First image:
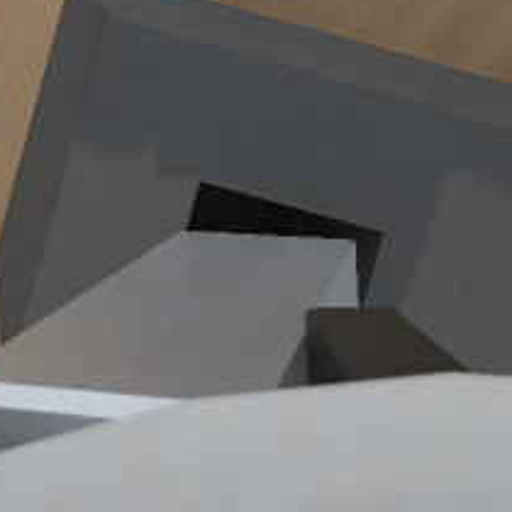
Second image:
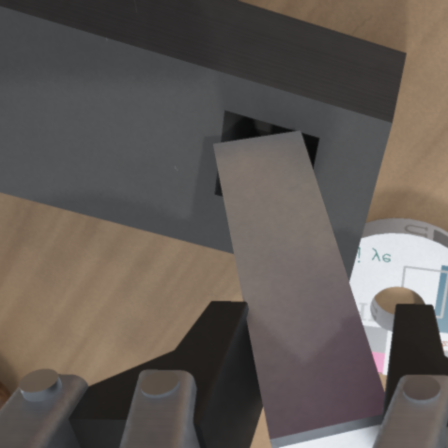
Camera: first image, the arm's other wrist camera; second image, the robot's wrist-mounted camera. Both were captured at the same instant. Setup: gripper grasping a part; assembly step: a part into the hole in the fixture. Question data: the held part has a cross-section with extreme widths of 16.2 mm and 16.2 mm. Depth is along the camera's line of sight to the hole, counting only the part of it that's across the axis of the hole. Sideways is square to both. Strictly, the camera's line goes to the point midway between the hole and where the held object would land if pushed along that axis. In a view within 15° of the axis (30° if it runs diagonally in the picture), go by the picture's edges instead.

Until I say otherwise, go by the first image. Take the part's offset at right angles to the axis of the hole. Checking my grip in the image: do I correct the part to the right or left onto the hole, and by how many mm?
Right, 0.9 mm

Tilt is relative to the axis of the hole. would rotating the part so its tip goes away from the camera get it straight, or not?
no

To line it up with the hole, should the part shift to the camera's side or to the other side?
the camera's side

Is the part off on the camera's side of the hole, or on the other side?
the other side

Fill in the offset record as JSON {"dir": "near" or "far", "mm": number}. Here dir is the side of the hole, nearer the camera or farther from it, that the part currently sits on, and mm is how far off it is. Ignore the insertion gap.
{"dir": "far", "mm": 0.7}

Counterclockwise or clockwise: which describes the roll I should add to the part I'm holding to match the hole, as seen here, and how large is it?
Clockwise, 17°.

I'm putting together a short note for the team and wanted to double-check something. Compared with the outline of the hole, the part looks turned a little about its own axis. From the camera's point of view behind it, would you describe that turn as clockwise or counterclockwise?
Counterclockwise

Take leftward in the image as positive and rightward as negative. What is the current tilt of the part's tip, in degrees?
-11°
